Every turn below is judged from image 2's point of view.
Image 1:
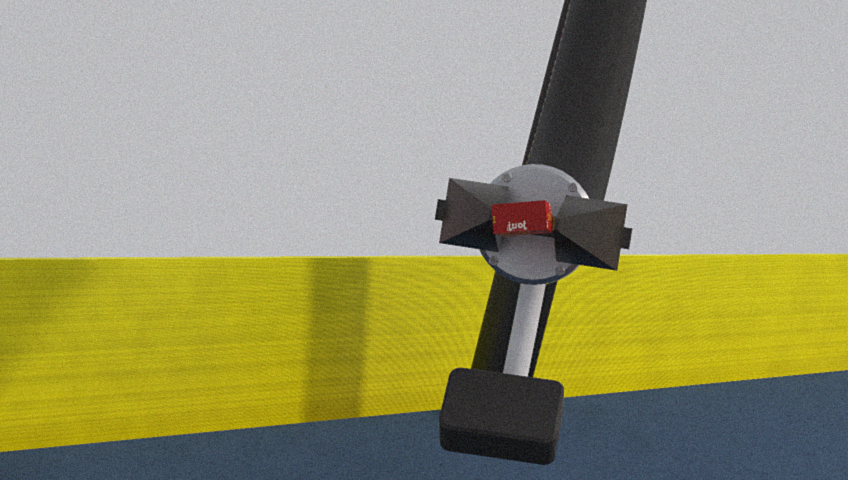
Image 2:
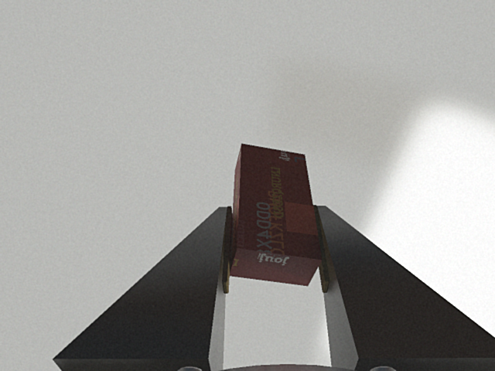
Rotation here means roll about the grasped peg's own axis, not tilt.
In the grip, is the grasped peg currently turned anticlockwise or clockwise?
Clockwise
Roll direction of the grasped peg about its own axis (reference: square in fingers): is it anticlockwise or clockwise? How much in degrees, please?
Clockwise, 13 degrees
